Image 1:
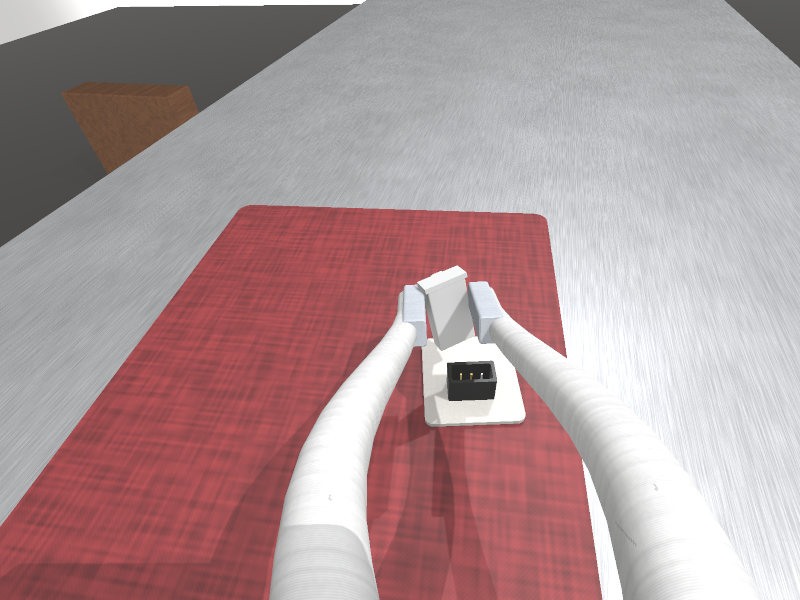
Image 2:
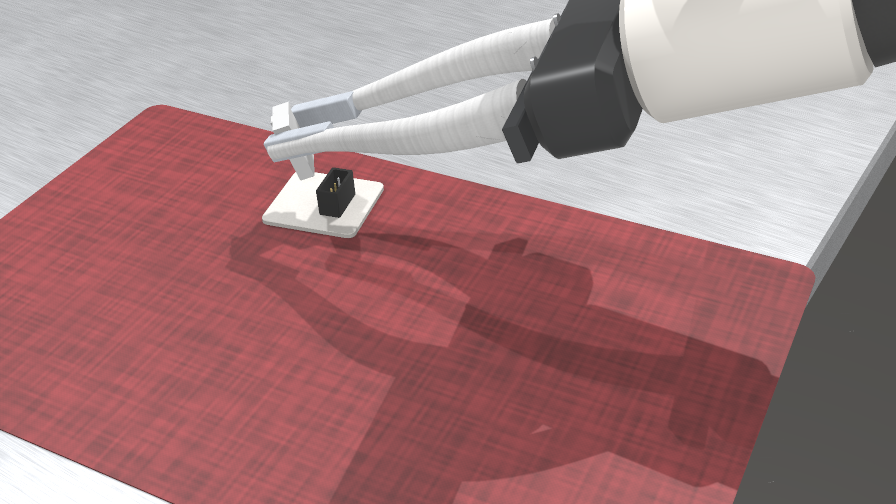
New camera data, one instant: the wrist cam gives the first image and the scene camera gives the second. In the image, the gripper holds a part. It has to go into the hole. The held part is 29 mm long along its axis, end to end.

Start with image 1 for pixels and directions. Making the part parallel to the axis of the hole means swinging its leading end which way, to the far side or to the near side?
far side

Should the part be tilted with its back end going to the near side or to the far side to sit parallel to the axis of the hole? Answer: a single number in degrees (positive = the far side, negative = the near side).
-10

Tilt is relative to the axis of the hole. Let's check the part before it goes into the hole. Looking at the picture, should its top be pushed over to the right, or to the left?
Right

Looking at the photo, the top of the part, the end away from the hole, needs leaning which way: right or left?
right

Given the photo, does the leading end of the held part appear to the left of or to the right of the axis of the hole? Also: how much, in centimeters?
0.74 cm left

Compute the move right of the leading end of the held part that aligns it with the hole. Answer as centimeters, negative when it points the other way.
0.74

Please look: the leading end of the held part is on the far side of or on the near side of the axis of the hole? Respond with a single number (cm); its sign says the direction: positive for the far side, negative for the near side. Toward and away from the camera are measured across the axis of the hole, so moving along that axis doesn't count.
0.82

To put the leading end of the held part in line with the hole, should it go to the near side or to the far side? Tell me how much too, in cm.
0.82 cm to the near side

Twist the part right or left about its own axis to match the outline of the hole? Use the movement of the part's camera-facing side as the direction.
left

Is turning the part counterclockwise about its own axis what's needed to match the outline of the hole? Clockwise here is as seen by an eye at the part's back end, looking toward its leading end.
no

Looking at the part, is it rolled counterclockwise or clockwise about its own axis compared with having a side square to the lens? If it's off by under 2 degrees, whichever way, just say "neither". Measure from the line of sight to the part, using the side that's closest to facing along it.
counterclockwise

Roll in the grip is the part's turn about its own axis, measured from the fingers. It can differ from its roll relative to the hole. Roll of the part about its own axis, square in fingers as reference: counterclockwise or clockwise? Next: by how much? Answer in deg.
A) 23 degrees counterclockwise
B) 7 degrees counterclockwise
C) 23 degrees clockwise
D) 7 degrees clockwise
A
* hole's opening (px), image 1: (471, 371)
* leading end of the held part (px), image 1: (454, 339)
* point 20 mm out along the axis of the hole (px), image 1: (474, 339)
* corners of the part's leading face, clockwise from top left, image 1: (434, 343), (467, 328), (475, 335), (441, 351)
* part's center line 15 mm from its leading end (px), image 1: (448, 309)
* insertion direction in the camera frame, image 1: [0.06, 0.71, 0.70]
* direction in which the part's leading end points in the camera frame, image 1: [0.22, 0.82, 0.52]
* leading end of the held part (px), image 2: (307, 167)
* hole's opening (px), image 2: (334, 180)
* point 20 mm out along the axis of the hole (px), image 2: (329, 142)
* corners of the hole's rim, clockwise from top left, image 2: (333, 169), (349, 171), (335, 192), (319, 189)
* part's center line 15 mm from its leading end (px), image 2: (294, 141)
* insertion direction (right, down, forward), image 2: [0.05, 0.78, 0.62]
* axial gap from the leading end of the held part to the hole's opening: 0.95 cm
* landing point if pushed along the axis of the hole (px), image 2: (309, 185)
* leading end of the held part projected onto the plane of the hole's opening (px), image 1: (454, 354)

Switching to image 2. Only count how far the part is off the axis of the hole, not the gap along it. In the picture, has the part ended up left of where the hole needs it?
Yes

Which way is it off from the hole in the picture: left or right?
Left

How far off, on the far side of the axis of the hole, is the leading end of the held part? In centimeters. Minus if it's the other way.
-0.11
